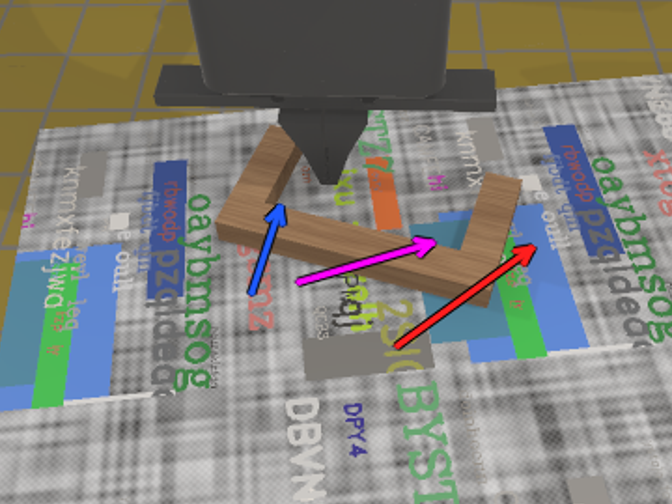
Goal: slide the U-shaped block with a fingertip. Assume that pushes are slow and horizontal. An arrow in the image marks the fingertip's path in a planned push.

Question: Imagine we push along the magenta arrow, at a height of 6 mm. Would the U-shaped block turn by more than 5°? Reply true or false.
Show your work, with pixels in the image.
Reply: The push goes from [298, 282] to [432, 243].
In the image, it goes mostly right.
The center of mass is at [363, 225].
The push's line passes below the center of mass.
Pushing right, below the center of mass, turns it counterclockwise.
Answer: true
